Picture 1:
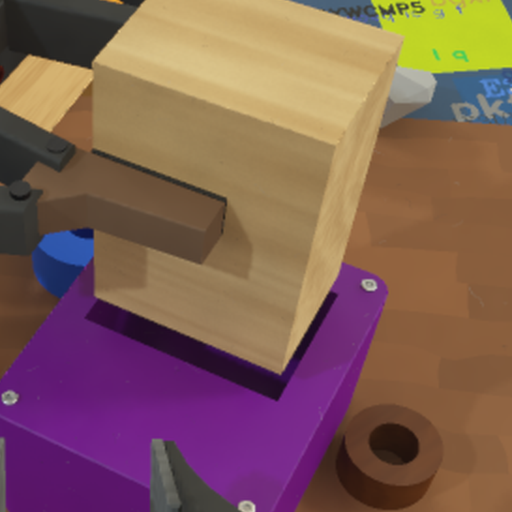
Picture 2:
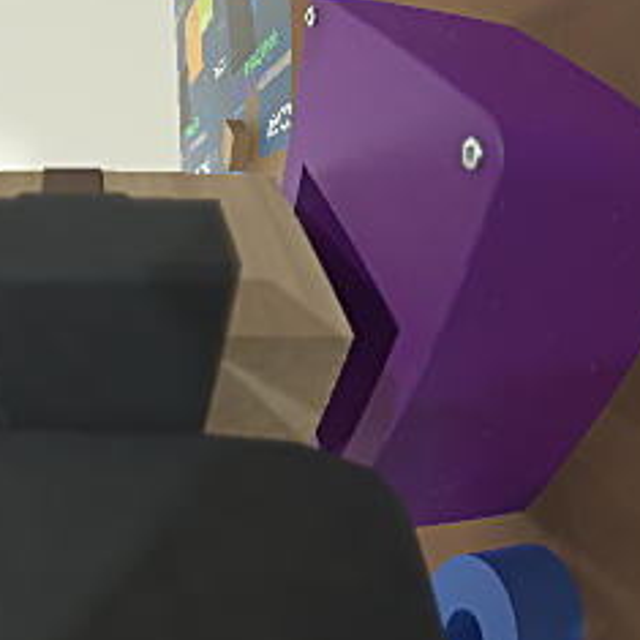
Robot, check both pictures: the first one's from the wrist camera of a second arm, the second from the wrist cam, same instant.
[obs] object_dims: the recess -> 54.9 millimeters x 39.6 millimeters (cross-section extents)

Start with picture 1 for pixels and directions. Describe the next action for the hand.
It's lined up and straight, so push it straight in.
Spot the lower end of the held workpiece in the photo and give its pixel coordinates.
(216, 286)
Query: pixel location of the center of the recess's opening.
(211, 306)
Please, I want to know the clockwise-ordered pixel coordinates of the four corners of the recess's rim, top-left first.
(153, 221), (338, 294), (277, 401), (83, 318)
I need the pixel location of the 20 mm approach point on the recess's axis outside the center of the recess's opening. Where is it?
(219, 253)
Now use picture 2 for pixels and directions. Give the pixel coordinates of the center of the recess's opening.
(321, 312)
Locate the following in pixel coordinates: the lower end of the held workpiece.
(289, 317)
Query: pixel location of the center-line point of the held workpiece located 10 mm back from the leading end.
(243, 316)
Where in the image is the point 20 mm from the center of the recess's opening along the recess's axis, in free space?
(229, 312)
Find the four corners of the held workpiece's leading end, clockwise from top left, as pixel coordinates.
(274, 175), (354, 335), (295, 475), (248, 305)
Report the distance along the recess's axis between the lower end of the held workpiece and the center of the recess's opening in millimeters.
6.8 mm
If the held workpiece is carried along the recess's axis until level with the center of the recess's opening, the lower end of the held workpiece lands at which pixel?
(320, 317)
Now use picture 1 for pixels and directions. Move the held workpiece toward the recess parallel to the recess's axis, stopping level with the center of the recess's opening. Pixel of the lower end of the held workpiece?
(214, 303)
